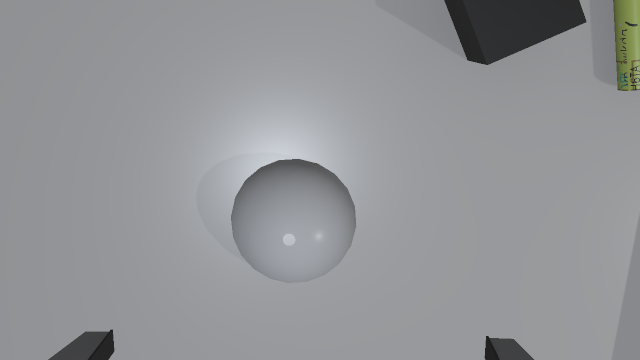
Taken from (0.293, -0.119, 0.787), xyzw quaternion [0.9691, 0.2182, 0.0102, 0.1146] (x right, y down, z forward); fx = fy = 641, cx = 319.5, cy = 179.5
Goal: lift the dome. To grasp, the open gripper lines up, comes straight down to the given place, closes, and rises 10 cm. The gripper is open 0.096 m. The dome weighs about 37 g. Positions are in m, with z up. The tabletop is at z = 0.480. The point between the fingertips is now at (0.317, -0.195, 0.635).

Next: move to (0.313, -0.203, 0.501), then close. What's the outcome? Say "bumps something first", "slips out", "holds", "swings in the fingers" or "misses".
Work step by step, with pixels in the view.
Open fingertips: (196, 215) and (403, 218)
Their height above the table: 0.021 m
Way in: clear.
The fingers overlap it by 0.010 m from their tips.
They meet a corner or a slope.
That's too steep for friction to hold.
Answer: slips out
